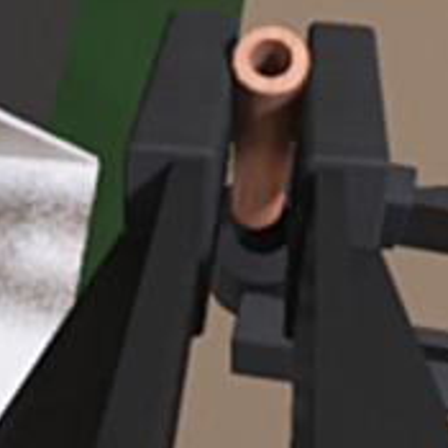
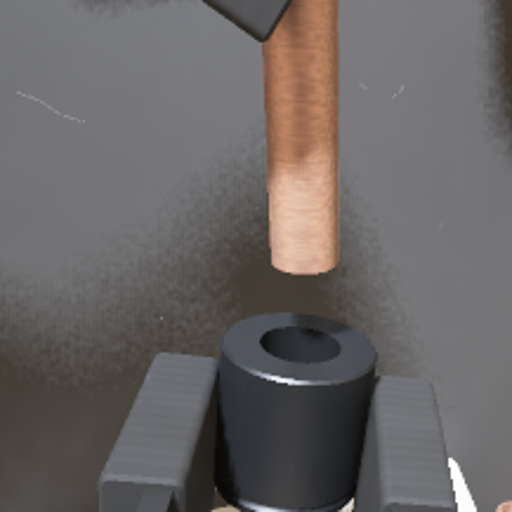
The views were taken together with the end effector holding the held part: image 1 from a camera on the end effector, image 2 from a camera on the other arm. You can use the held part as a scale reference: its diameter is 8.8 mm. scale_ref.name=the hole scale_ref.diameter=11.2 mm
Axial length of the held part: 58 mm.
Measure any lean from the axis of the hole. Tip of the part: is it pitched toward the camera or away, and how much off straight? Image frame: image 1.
Away, 7°
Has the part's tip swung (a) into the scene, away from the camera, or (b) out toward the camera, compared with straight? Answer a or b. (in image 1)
a
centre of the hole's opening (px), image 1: [263, 225]
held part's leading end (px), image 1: [256, 202]
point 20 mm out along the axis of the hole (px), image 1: [268, 180]
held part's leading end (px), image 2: [304, 261]
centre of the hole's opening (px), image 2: [300, 344]
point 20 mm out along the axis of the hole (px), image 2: [315, 203]
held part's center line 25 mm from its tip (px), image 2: [300, 61]
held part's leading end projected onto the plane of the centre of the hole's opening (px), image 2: [296, 338]
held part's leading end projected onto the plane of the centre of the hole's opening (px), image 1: [254, 227]
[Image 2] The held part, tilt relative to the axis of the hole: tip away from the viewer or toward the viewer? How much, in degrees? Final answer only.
away, 1 degree
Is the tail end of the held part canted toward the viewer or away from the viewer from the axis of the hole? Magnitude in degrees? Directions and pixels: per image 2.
toward, 1 degree
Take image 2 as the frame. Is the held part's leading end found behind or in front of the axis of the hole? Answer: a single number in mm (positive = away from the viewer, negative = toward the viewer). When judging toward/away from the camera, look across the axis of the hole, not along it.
1.6
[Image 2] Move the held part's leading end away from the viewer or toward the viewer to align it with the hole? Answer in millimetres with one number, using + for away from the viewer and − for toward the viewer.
-1.6
